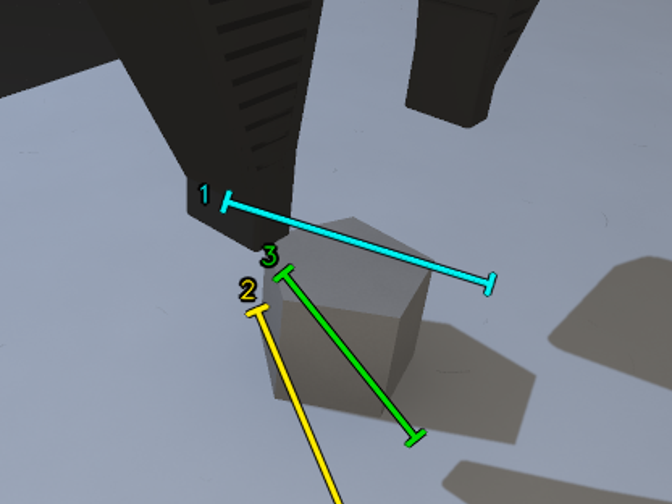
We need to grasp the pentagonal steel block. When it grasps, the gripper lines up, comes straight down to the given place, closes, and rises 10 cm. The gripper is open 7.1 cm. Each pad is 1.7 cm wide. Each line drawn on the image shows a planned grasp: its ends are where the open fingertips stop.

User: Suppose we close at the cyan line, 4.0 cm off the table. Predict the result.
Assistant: The fingers miss it, and close on air.
